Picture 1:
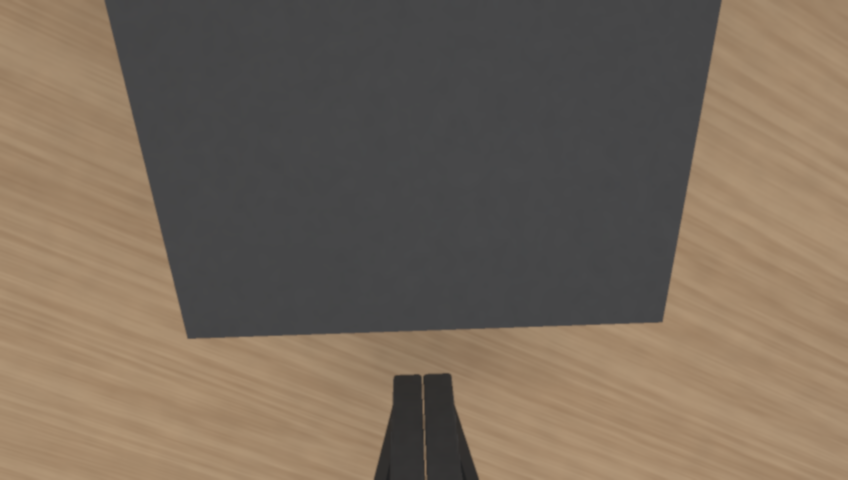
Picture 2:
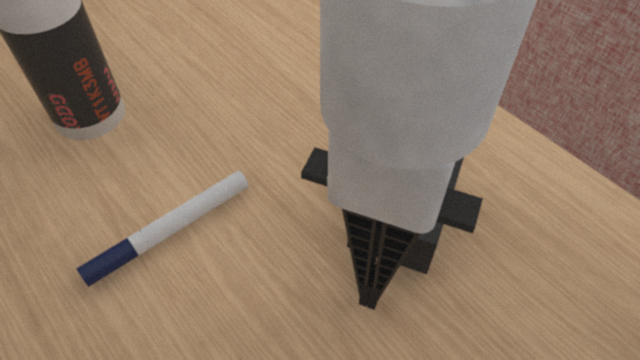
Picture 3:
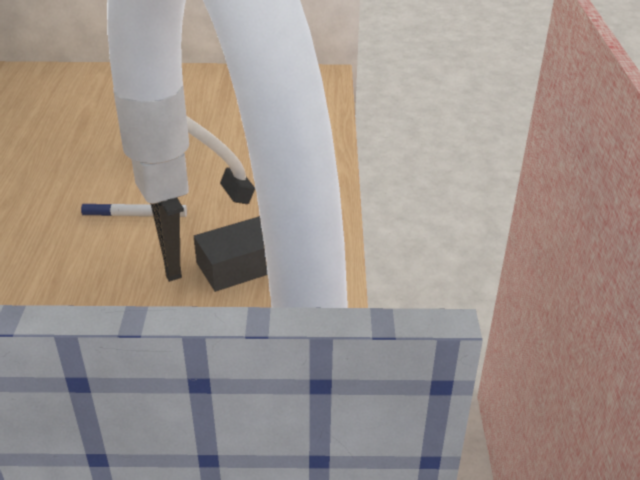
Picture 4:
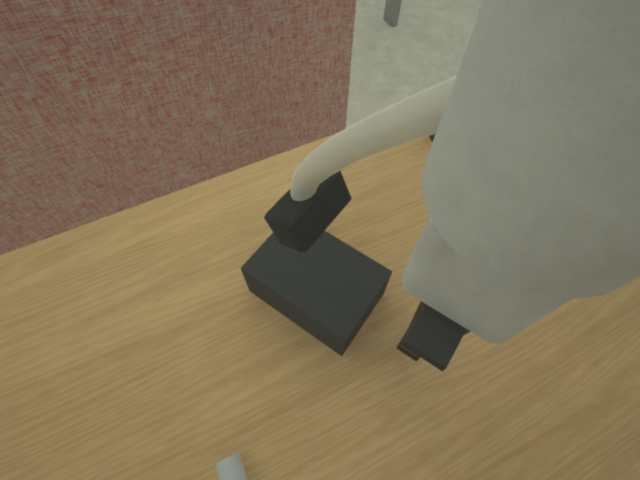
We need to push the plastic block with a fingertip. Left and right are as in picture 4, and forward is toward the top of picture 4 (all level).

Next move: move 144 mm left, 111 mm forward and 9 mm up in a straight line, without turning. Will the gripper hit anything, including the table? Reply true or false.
true
